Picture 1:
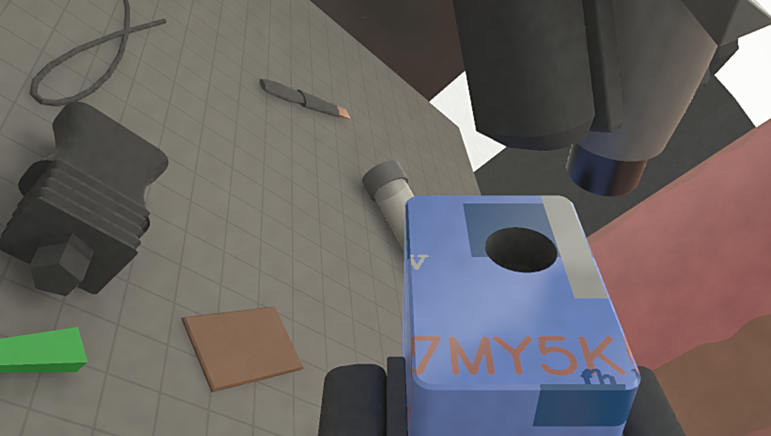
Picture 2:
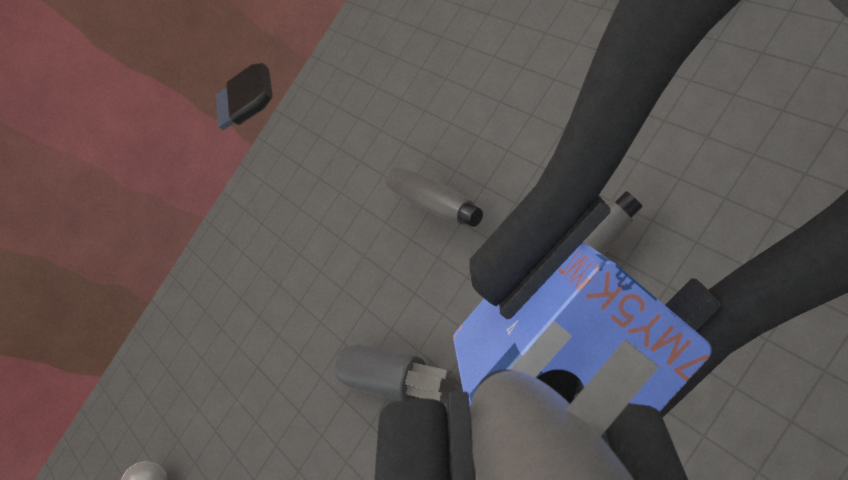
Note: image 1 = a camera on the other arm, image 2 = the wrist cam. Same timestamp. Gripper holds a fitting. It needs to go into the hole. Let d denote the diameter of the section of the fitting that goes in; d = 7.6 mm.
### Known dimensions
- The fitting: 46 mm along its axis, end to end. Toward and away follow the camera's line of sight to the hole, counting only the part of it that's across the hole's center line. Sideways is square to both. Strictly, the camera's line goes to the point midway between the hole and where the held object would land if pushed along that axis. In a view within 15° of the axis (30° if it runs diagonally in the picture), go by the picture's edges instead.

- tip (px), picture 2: [504, 398]
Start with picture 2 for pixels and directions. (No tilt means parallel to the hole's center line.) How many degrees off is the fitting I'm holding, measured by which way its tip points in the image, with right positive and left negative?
-4°
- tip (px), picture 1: [601, 174]
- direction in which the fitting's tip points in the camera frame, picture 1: [-0.04, 0.75, 0.67]
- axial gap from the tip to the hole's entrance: 7.6 mm
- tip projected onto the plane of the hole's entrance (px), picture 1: [588, 231]
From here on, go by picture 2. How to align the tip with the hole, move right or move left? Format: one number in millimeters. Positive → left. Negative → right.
-6.4
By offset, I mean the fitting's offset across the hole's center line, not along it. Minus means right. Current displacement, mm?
6.4 mm
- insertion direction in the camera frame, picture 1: [0.00, 0.80, 0.60]
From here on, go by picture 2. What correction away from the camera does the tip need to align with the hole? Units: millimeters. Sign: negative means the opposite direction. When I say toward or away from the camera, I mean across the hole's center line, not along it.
5.9
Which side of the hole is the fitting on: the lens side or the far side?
the lens side
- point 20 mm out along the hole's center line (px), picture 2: [593, 465]
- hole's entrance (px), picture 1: [520, 249]
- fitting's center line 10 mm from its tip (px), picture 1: [628, 92]
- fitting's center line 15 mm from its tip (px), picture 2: [526, 439]
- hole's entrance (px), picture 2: [557, 397]
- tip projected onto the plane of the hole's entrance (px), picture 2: [497, 377]
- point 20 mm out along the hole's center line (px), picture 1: [548, 78]
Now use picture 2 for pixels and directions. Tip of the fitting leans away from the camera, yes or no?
Yes
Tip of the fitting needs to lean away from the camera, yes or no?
No
